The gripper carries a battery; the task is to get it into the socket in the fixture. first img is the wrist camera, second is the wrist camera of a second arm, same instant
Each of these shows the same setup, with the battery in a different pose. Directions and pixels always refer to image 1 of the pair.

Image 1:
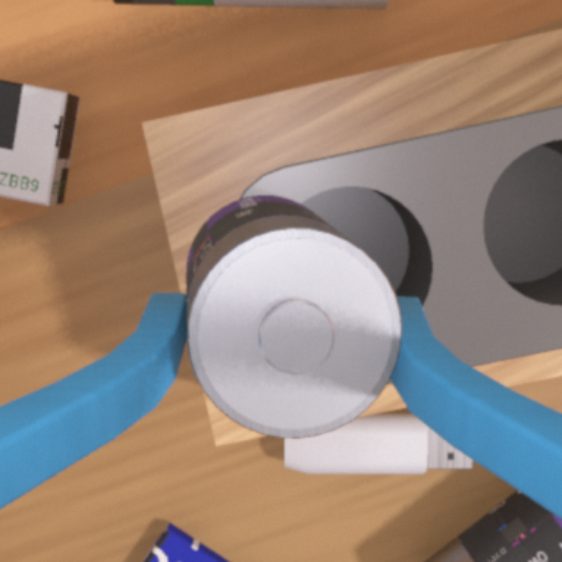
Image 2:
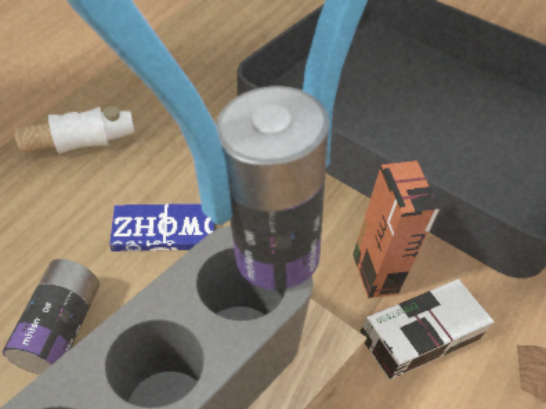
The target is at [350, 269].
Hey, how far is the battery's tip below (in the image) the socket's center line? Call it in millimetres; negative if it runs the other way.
0.5

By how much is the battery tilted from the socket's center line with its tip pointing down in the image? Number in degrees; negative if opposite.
-3

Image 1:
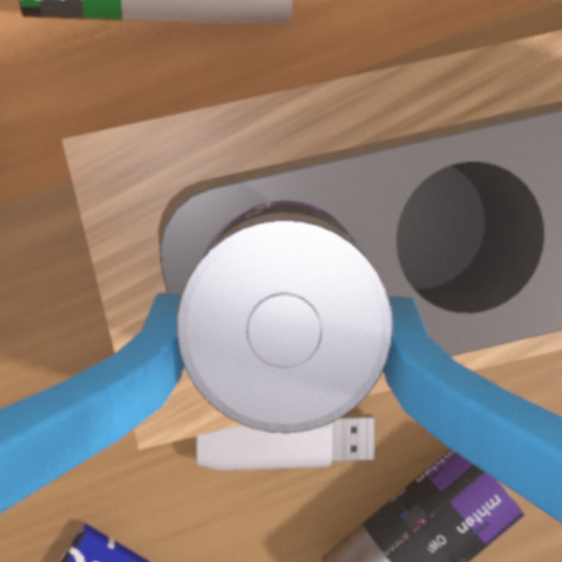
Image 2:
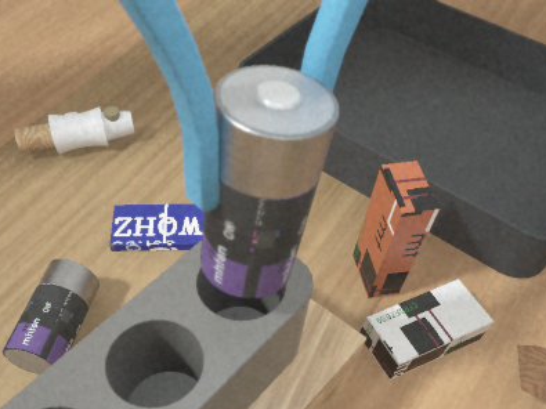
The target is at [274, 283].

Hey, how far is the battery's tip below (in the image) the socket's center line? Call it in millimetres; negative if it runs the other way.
-2.4

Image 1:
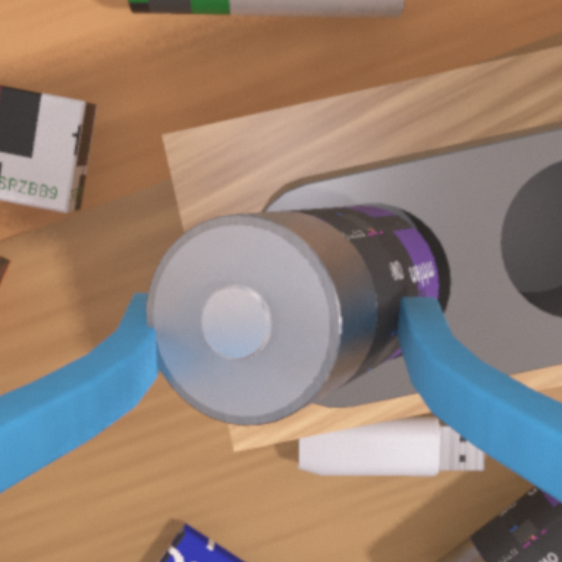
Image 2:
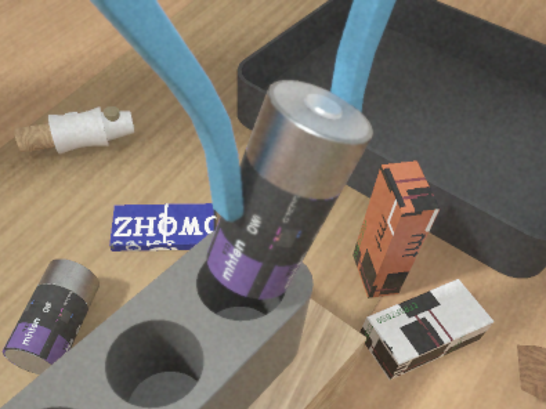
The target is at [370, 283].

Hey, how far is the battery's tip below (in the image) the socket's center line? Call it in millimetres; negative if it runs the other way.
-0.7

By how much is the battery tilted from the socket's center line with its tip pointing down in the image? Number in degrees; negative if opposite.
2

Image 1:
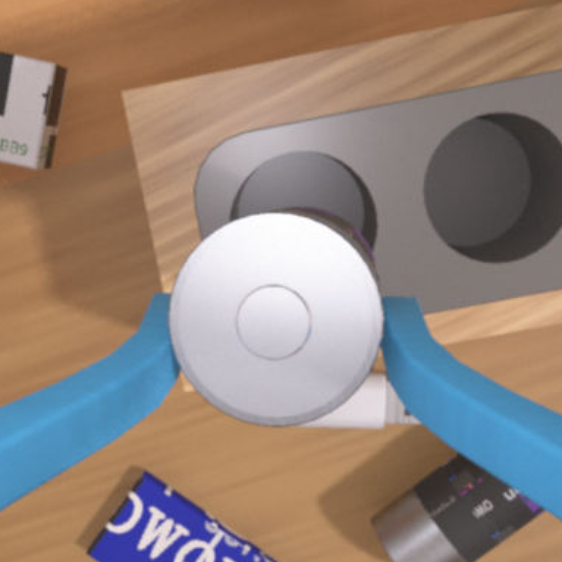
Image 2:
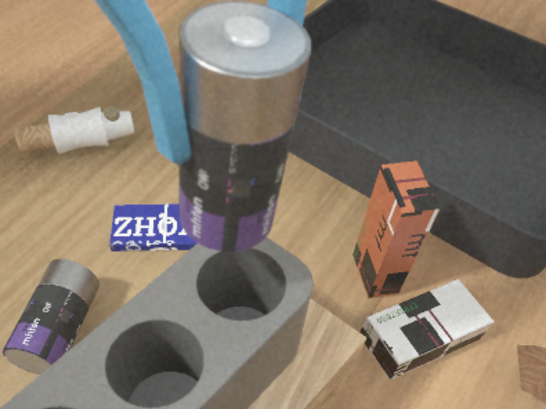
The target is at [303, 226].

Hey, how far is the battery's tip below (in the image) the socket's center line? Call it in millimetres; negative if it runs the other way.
8.2

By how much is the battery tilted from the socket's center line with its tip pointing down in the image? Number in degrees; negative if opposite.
2

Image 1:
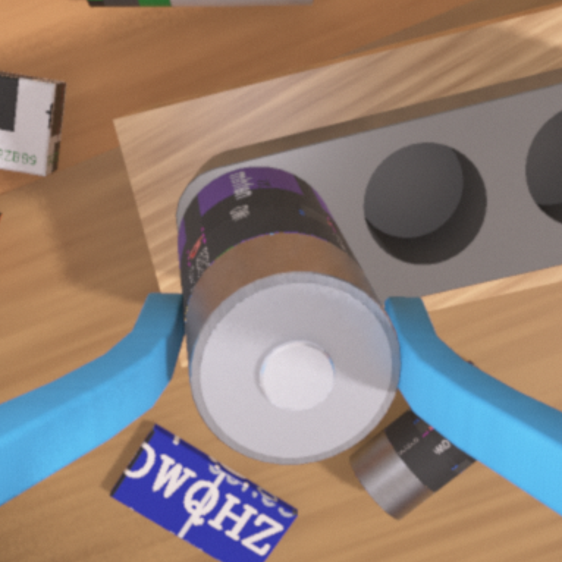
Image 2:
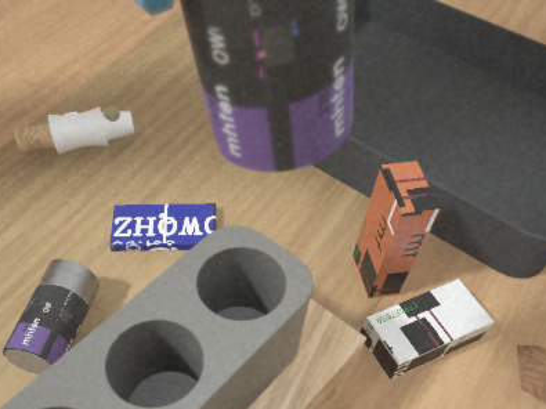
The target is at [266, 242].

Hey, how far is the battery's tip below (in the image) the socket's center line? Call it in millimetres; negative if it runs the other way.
-11.9

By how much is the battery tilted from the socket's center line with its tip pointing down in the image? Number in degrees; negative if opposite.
-8

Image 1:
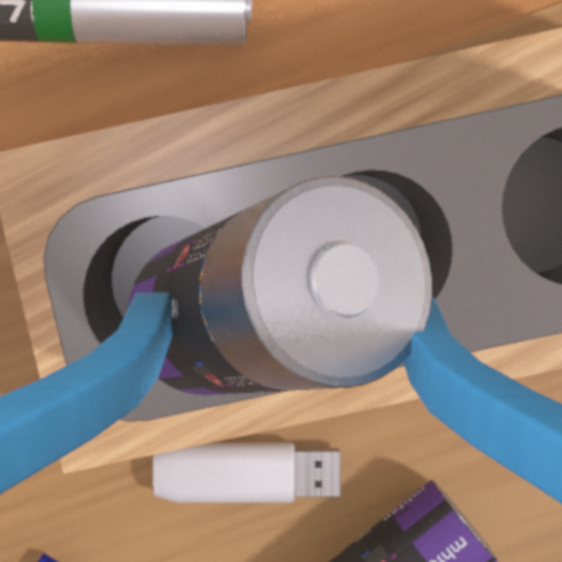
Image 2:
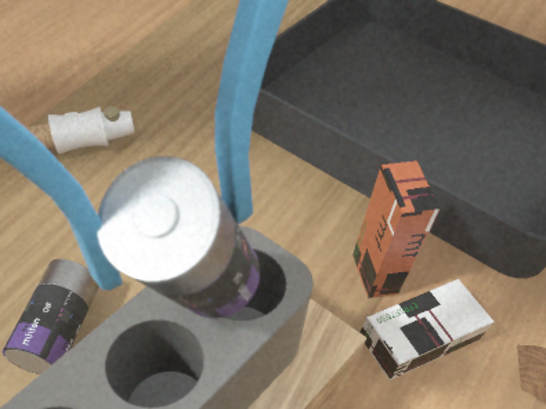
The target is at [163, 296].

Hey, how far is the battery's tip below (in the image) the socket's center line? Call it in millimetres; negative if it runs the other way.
2.8

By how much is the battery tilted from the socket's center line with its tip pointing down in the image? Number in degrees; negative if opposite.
11
